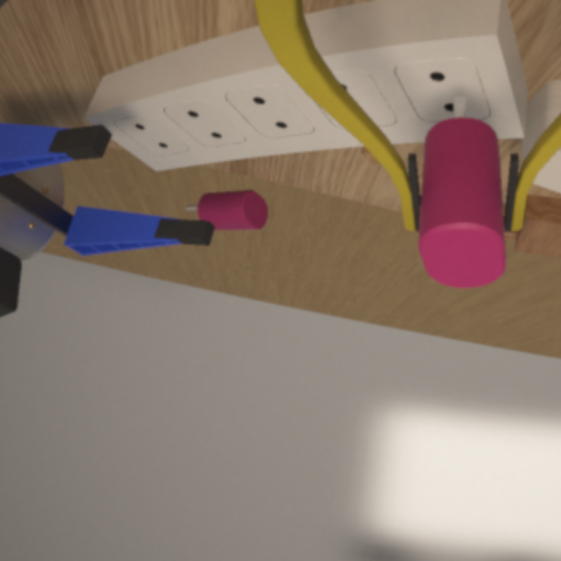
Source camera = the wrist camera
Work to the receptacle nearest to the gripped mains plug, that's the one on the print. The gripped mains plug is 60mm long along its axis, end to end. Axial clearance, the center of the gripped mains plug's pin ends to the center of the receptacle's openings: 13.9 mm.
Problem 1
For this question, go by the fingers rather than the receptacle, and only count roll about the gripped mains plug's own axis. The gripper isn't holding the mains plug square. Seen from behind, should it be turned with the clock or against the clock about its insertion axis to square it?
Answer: It should be turned with the clock.

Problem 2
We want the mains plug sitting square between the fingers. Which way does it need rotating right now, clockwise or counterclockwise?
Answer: It needs rotating clockwise, by 7°.

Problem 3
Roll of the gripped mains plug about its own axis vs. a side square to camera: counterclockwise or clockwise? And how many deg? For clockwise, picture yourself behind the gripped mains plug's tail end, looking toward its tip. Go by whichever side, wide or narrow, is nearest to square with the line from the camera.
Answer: counterclockwise, 7°

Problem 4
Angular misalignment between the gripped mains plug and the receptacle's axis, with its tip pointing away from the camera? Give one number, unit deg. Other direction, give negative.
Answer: 14

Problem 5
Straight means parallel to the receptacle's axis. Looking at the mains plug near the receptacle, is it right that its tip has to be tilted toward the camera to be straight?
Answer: Yes

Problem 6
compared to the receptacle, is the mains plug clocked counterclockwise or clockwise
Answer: clockwise

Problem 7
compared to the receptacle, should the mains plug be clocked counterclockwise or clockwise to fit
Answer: counterclockwise

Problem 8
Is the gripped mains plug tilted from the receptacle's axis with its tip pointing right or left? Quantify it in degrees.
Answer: left, 5°

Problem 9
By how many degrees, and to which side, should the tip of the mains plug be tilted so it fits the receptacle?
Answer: 5° to the right

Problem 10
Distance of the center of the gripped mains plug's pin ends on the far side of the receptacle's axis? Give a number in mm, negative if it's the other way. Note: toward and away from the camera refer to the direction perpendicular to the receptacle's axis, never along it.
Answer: -3.5
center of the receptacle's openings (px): (444, 92)
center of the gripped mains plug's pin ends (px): (463, 119)
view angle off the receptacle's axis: 52°
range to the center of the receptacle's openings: 20.2 cm
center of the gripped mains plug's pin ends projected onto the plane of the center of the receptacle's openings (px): (467, 90)
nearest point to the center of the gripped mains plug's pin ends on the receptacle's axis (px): (439, 122)
